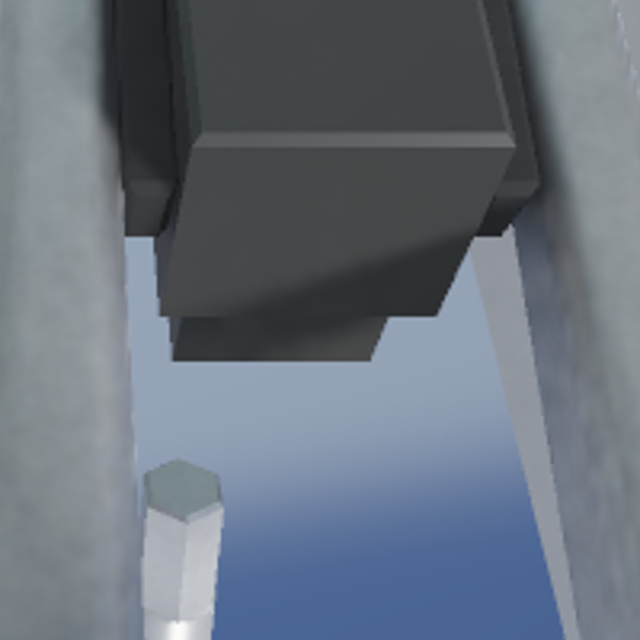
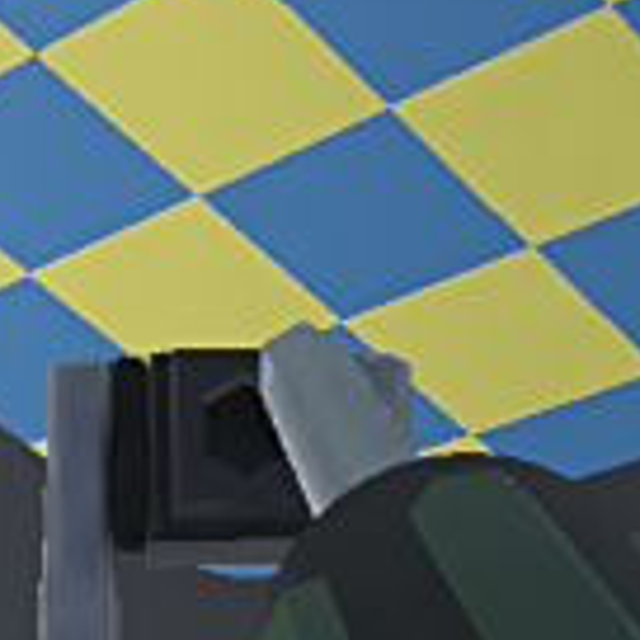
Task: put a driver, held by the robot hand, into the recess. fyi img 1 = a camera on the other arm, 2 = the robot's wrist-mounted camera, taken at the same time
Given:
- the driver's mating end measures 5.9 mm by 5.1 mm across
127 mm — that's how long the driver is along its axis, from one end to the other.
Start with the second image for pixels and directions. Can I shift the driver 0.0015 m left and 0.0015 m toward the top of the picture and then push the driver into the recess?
Not yet. Swing the driver's tail end 22° toward the top of the picture, pivoting on its leading end. Then make that move, and slide it straight in.
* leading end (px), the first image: (183, 486)
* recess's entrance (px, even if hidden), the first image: (258, 268)
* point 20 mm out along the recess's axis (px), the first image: (216, 420)
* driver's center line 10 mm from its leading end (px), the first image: (173, 588)
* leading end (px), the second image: (301, 366)
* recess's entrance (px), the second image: (245, 424)
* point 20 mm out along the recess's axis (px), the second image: (267, 367)
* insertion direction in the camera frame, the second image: [0.01, 0.01, 1.00]
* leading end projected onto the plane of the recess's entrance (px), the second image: (266, 444)
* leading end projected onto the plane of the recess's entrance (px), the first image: (234, 292)
